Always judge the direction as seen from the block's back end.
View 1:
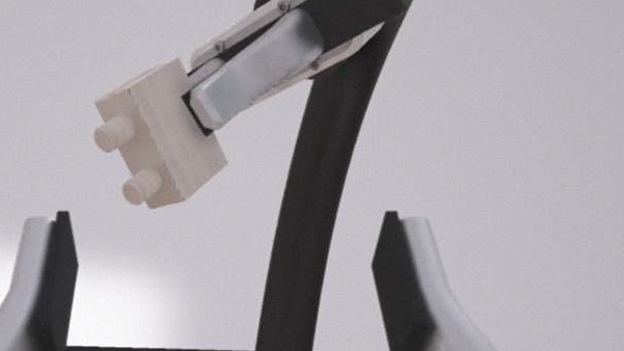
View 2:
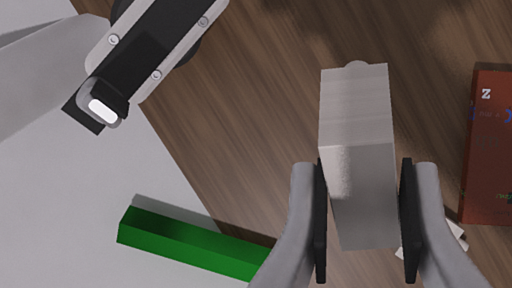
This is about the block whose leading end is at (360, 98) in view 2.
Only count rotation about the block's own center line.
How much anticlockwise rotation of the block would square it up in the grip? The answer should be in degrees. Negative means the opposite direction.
-7.3
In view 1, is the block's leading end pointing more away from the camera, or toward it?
Toward
